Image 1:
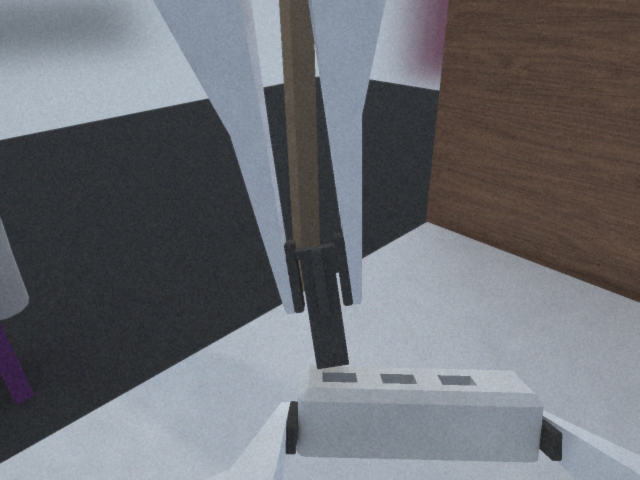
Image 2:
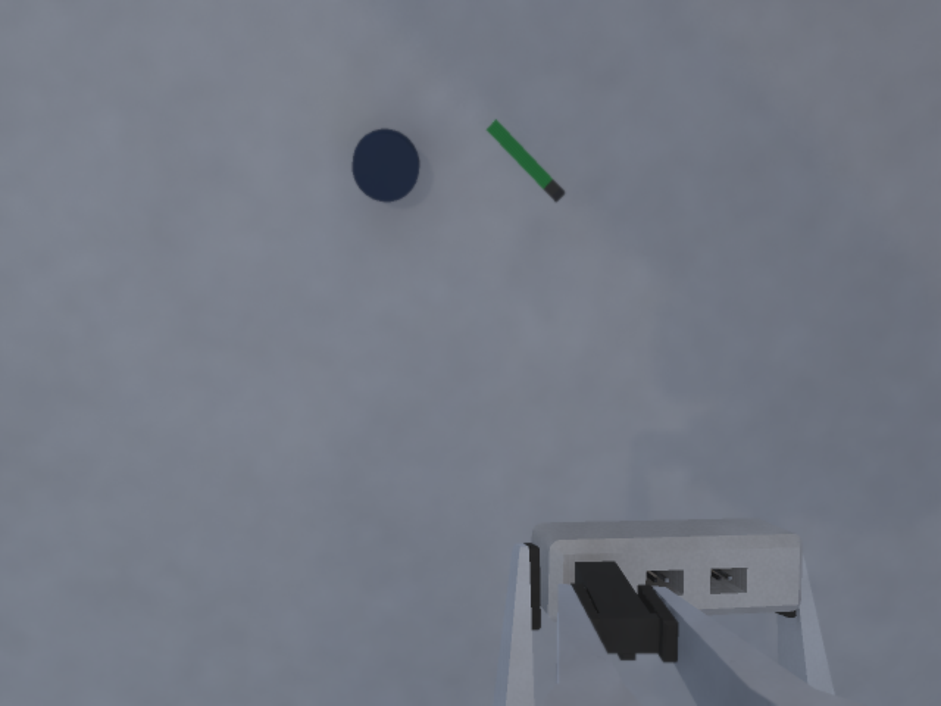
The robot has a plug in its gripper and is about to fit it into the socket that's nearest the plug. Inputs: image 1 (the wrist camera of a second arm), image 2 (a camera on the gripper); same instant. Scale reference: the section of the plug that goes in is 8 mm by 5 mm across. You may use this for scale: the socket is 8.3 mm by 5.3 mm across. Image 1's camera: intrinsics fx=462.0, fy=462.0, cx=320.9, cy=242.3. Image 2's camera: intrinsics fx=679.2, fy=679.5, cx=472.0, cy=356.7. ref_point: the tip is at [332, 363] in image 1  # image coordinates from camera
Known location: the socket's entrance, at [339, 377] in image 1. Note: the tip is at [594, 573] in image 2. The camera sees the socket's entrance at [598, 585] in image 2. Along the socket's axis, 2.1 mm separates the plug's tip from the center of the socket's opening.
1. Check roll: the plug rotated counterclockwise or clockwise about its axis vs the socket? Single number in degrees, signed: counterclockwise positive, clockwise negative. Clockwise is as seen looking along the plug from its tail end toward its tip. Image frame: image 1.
2
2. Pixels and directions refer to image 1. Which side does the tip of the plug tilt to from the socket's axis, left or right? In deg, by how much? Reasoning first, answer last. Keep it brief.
Tip at [332, 363]
20 mm back along its center line: [321, 286]
If it were straight, that would be at [335, 285]
The difference has a component of 14.3 px left
At about 4.11 px/mm, that's 14.3 / 4.11 = 3.5 mm
Its tail end leans asin(3.5 / 20) = 10° that way, so its tip points right
Final answer: 10° right
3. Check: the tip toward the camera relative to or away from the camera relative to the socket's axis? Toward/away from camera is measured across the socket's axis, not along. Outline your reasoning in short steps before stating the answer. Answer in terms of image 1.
Image 1: tip at [332, 363], socket at [339, 377]
Image 2: tip at [594, 573], socket at [598, 585]
Let g be the gap along the axis, d the offset away from image 1's camera, and s the offset to the right in image 1
s ≈ -1.8 mm
In image 1 it looks 3.2 mm out along the axis: 0.91 g + 0.42 d = 3.2
In image 2 it looks -2.1 mm out along the axis: 0.46 g - 0.58 d + 0.67 s = -2.1
Solving: g = 2.1 mm, d = 3.2 mm
Final answer: Away
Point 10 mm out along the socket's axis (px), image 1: [341, 338]
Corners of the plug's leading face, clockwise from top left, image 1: [316, 361], [347, 357], [349, 365], [317, 370]
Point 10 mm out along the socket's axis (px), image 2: [617, 604]
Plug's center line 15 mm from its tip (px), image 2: [609, 601]
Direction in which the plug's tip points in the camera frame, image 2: [0.00, -0.01, 1.00]
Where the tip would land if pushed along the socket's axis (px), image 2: [591, 570]
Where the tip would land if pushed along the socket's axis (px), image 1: [332, 371]
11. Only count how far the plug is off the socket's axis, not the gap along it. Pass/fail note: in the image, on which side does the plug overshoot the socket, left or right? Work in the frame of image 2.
Left
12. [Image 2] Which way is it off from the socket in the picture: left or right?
Left
